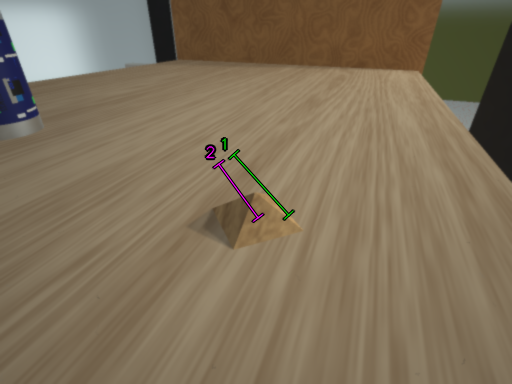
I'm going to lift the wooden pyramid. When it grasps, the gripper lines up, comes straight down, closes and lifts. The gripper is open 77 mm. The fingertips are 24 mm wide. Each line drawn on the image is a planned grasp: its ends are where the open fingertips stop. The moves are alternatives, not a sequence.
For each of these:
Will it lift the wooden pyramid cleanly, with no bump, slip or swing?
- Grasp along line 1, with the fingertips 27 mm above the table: No.
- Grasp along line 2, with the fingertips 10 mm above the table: No.
